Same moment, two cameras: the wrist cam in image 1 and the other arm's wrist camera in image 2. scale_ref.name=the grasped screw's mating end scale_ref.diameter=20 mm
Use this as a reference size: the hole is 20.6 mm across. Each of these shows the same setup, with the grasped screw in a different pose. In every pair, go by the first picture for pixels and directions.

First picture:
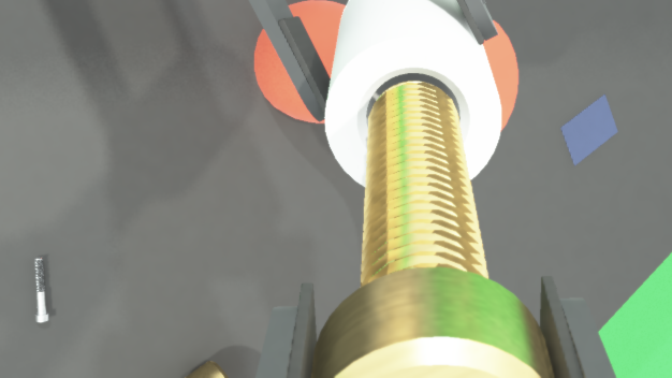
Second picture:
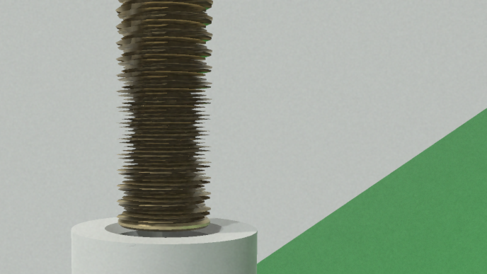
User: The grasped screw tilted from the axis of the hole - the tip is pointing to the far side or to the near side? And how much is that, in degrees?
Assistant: 0°

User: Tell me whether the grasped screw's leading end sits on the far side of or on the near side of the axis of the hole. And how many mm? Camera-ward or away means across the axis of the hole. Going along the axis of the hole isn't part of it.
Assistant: 0.0 mm

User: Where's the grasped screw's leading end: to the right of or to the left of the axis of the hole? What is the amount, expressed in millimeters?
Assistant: 0.0 mm

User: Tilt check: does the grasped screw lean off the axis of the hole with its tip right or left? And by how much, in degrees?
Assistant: 0°
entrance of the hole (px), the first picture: [413, 120]
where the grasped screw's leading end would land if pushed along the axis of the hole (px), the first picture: [413, 120]

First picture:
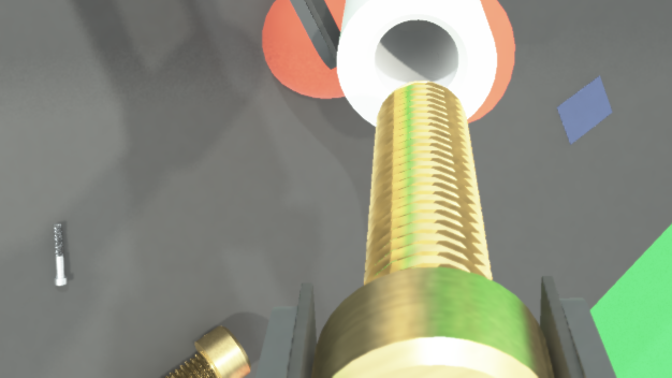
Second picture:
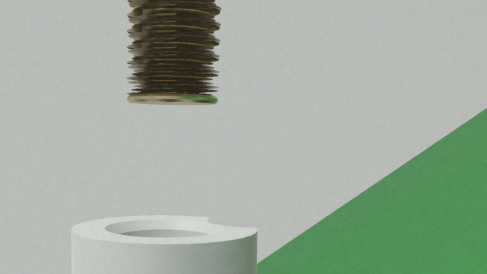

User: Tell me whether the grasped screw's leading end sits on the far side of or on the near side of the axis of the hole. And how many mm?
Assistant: far side, 4.6 mm

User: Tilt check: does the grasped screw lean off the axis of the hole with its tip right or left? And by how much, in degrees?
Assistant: right, 1°
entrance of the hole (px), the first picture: [416, 63]
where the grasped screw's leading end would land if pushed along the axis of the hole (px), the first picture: [418, 81]

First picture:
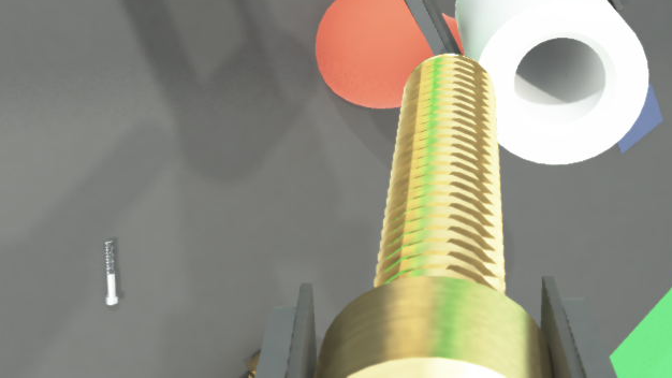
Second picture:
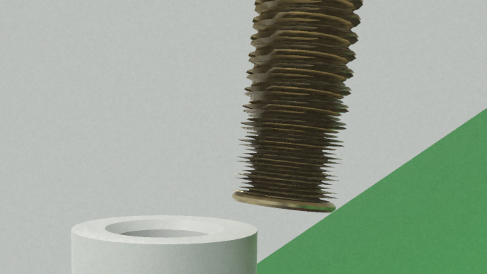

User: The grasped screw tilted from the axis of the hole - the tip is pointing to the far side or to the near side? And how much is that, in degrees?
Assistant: near side, 3°

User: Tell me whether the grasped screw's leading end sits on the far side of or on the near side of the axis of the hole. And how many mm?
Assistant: near side, 8.7 mm

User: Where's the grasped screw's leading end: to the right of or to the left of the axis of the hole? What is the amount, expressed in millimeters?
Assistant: left, 23.4 mm

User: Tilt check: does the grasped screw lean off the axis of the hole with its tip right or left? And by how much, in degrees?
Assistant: right, 6°
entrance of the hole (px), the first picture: [561, 84]
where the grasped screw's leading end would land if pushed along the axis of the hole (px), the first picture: [448, 84]

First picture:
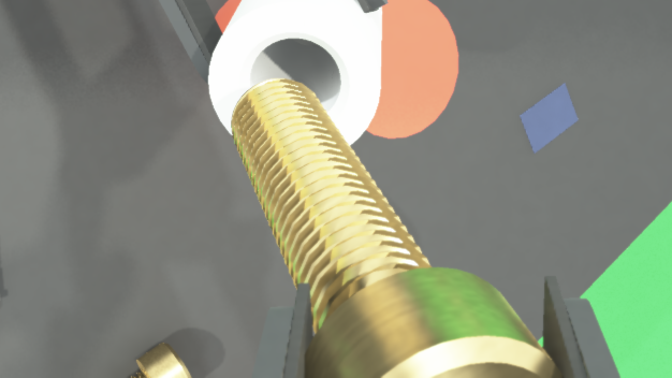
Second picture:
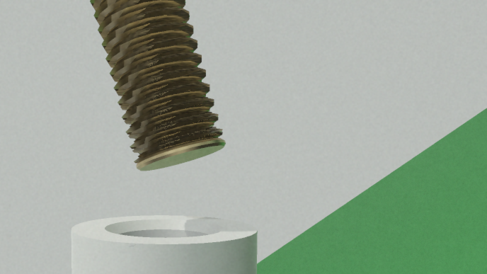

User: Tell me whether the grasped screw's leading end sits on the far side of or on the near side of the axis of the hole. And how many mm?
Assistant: far side, 3.4 mm

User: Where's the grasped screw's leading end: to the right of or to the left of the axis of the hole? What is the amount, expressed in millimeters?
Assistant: left, 1.9 mm

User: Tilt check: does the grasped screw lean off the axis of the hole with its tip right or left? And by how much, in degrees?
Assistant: left, 18°
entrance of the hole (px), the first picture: [294, 84]
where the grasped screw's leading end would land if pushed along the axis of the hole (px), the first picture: [282, 96]

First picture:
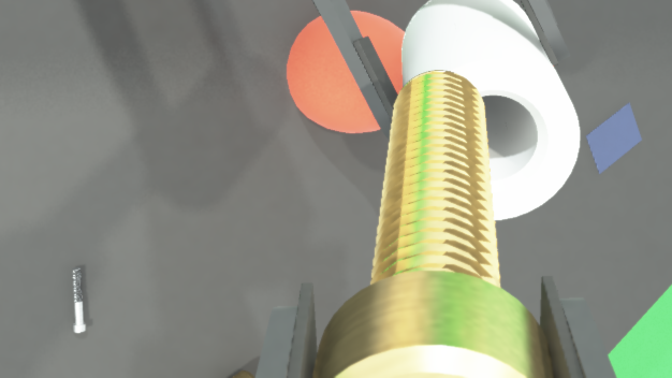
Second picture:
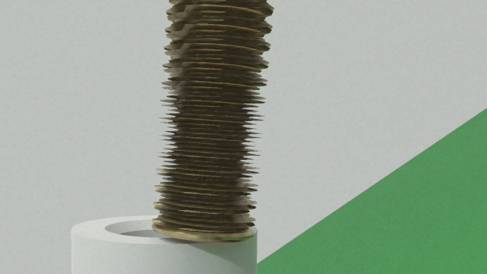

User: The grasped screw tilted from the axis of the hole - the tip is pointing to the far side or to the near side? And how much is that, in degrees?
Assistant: near side, 1°

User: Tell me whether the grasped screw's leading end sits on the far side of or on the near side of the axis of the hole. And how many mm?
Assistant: near side, 10.1 mm

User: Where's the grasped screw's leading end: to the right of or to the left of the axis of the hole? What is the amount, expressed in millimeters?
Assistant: left, 9.9 mm

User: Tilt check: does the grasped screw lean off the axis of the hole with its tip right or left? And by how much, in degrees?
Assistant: right, 4°
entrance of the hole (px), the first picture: [492, 142]
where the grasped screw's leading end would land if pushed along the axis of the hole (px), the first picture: [439, 109]

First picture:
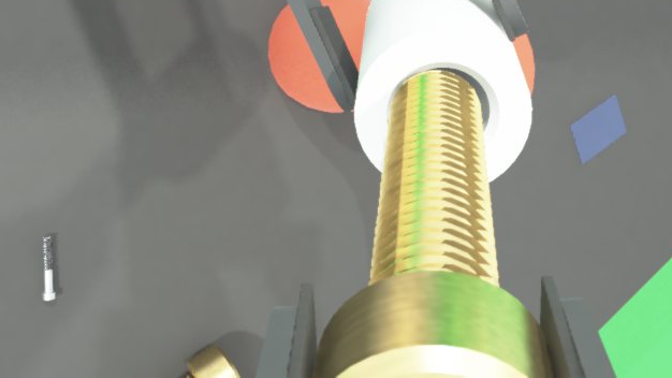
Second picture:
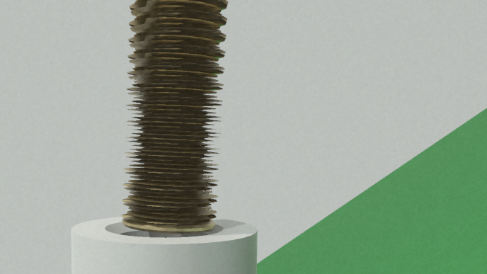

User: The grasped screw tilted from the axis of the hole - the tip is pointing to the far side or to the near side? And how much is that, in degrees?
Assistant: near side, 1°

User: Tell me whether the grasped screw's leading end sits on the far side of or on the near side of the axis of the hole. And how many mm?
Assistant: near side, 1.5 mm

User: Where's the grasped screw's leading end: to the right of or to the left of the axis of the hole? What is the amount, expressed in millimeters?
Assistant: left, 1.5 mm

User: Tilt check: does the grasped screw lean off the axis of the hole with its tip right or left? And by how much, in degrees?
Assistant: right, 2°
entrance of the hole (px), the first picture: [443, 115]
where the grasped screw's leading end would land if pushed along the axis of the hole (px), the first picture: [435, 109]
